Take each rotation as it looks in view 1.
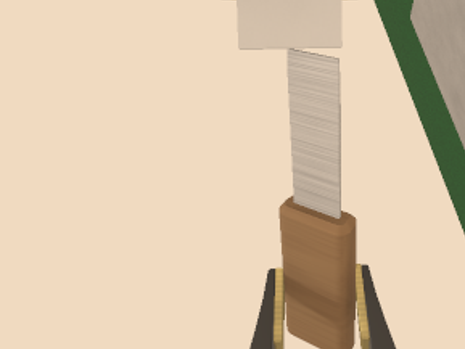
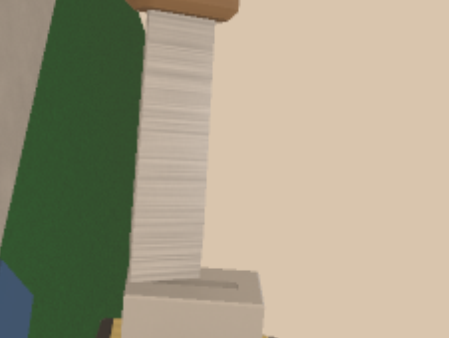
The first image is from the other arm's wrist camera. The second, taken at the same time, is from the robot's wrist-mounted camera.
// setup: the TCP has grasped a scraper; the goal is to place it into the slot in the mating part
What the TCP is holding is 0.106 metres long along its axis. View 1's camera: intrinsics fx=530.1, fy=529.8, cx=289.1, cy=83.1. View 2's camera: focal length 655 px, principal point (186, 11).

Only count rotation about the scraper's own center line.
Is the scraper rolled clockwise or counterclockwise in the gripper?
Clockwise
